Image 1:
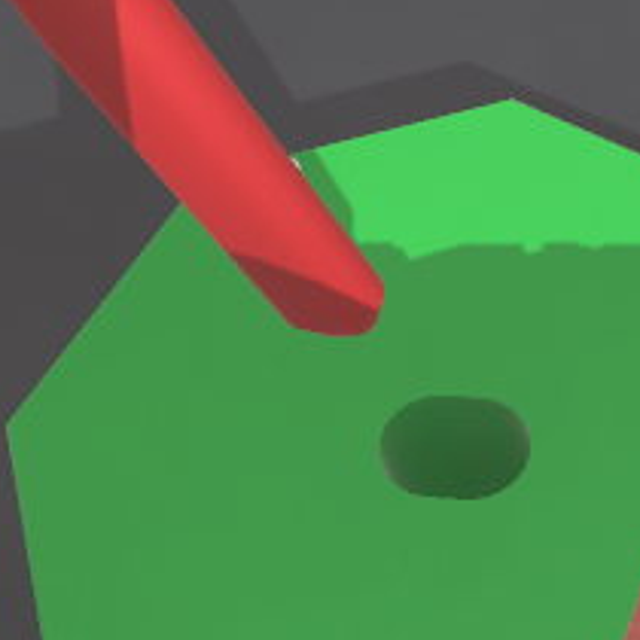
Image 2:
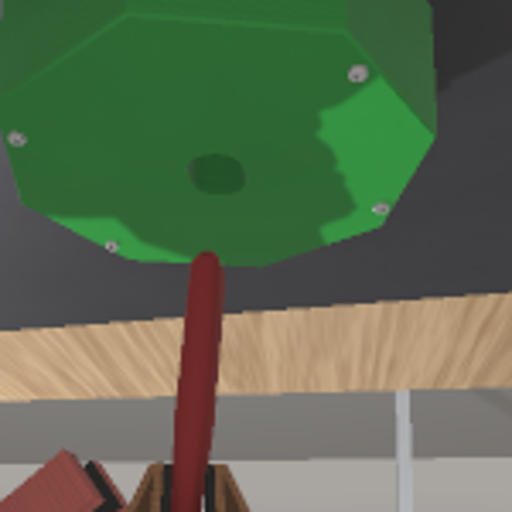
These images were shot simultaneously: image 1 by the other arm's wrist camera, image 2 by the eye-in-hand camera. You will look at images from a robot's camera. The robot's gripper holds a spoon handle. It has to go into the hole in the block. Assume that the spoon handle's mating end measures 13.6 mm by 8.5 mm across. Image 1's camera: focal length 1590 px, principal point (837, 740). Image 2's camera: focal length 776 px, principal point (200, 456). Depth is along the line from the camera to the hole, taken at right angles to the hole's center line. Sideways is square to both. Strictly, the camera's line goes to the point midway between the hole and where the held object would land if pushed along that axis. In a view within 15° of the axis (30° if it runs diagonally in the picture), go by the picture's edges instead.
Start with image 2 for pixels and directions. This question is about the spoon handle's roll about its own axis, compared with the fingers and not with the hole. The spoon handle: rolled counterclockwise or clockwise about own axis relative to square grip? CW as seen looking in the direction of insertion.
counterclockwise

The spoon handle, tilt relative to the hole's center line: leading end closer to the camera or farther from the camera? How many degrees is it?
11° farther

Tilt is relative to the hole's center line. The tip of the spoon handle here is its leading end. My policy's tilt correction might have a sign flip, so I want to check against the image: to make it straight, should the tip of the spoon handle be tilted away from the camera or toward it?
The tip should be tilted toward the camera.

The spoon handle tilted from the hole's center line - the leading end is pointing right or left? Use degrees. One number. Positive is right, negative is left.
+3

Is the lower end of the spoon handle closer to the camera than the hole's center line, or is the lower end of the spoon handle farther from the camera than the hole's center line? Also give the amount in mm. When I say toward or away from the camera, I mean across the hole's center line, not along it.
6 mm closer

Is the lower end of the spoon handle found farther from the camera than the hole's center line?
no
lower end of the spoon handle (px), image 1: (348, 318)
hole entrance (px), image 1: (454, 446)
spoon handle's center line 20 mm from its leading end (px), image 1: (262, 212)
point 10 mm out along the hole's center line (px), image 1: (438, 408)
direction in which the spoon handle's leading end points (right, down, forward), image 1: [0.20, 0.35, 0.92]
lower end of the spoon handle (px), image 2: (209, 259)
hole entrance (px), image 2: (217, 175)
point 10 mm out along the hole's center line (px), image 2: (216, 206)
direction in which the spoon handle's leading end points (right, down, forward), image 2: [0.08, -0.91, 0.40]
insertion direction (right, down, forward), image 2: [0.02, -0.98, 0.21]
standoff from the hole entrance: 30 mm
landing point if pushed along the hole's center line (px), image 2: (211, 162)
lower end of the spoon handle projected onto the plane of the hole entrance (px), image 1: (408, 442)
